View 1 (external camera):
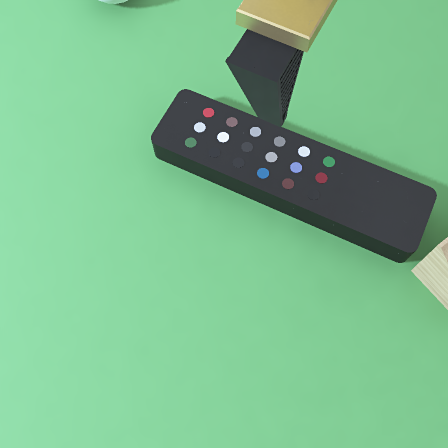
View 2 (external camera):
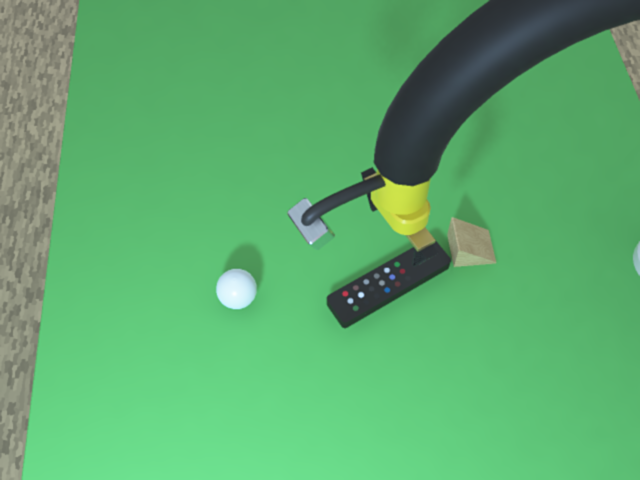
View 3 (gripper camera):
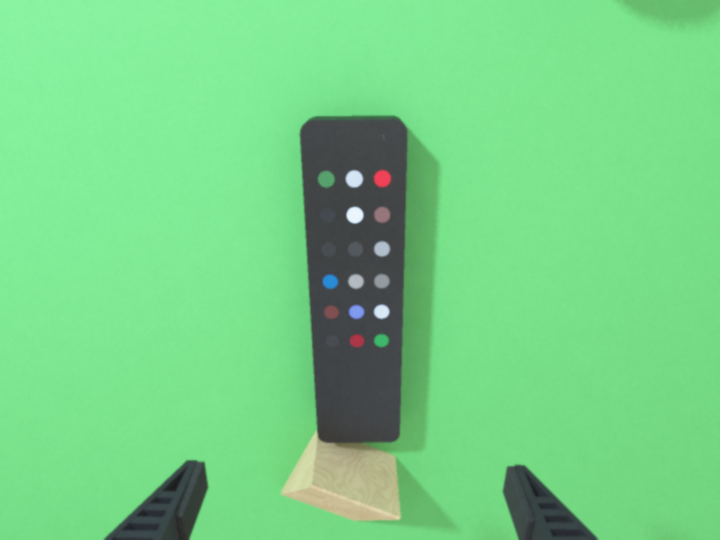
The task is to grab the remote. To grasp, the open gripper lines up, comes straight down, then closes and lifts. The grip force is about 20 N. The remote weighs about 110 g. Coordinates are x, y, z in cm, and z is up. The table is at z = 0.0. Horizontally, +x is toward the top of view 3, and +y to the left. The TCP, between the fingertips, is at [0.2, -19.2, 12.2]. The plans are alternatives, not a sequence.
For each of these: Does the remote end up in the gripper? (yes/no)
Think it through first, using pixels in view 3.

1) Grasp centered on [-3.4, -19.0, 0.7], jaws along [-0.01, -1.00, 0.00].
Open fingertips: [277, 354] and [433, 356]
Their height above the table: 0.7 cm
Way in: clear.
The fingers overlap it by 1.1 cm from their tips.
Width at the pads: 4.4 cm
Once gripped, the pads press on it head-on.
Weight: about 110 g
Center of mass: [356, 296], 3.6 cm horizontally from the middle of where it's gripped
The pads can hold that.
Answer: yes

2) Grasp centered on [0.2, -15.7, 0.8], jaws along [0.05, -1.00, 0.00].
Open fingertips: [206, 297] and [371, 291]
Their height above the table: 0.8 cm
Way in: a finger hits the remote at [373, 308].
Answer: no

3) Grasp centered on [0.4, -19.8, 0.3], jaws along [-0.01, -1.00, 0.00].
Open fingertips: [288, 285] and [452, 288]
Their height above the table: 0.3 cm
Way in: clear.
The fingers overlap it by 1.5 cm from their tips.
Width at the pads: 4.4 cm
Once gripped, the pads press on it head-on.
Weight: about 110 g
Center of mass: [356, 296], 0.2 cm horizontally from the middle of where it's gripped
The pads can hold that.
Answer: yes

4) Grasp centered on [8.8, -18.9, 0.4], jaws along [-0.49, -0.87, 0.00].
Open fingertips: [265, 62] and [432, 158]
Their height above the table: 0.4 cm
Way in: clear.
The fingers overlap it by 1.4 cm from their tips.
They meet a corner or a slope.
That's too steep for friction to hold.
Answer: no

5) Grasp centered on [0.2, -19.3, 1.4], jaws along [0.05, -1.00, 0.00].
Open fingertips: [275, 303] and [444, 297]
Their height above the table: 1.4 cm
Way in: clear.
The fingers overlap it by 0.4 cm from their tips.
Width at the pads: 4.4 cm
Once gripped, the pads press on it head-on.
Weight: about 110 g
Center of mass: [356, 296], 0.2 cm horizontally from the middle of where it's gripped
The pads can hold that.
Answer: yes
